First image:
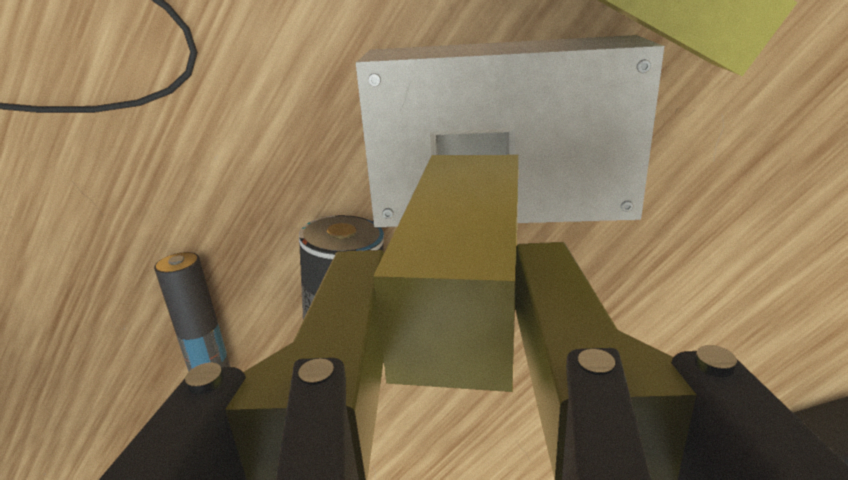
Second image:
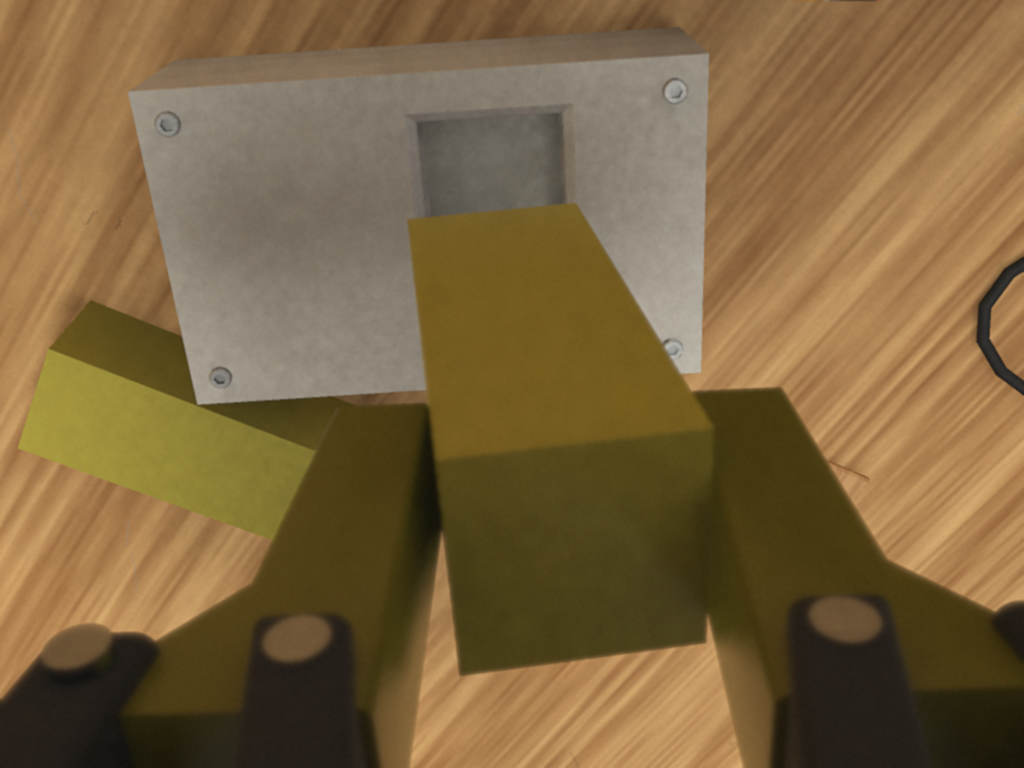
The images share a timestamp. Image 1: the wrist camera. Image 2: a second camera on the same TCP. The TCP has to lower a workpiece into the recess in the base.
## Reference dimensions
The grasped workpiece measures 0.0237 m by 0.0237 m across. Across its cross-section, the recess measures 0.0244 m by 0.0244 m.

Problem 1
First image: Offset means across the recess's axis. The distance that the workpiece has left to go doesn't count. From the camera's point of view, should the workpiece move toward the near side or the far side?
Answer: Toward the far side.

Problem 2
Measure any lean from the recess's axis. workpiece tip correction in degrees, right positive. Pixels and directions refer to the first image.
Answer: -5.9

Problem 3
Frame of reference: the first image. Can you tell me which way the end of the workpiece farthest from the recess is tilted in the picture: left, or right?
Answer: Left
